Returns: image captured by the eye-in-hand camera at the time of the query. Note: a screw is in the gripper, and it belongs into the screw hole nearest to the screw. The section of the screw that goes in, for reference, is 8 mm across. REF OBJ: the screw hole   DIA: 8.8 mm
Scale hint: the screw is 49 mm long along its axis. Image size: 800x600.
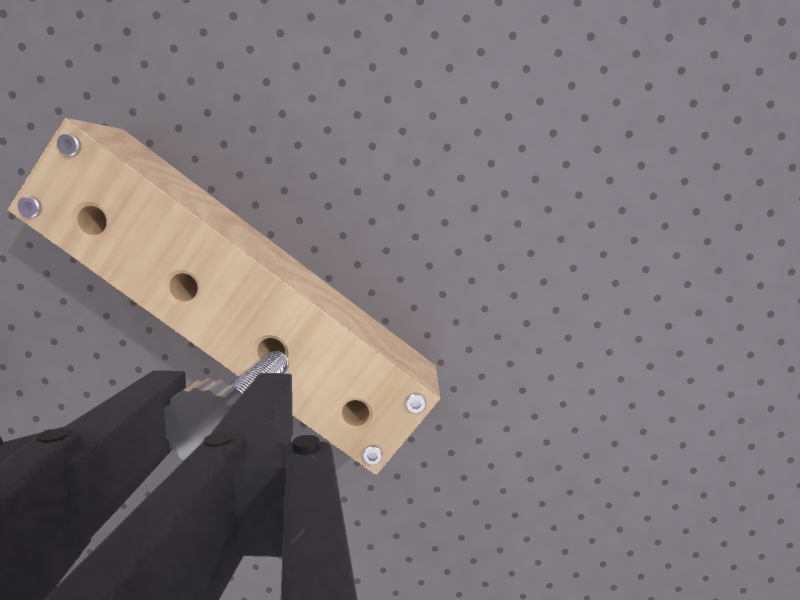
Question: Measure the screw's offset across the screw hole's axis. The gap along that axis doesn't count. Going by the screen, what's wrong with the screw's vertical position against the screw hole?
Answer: It's low
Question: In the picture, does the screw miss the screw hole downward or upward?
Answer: It misses downward in the picture.
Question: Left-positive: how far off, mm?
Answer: -2.2 mm
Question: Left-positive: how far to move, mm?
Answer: 2.2 mm
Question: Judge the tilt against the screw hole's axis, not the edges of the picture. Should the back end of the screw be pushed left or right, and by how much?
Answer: Right, 7.1°
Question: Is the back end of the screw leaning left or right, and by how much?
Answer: Left, 7.1°
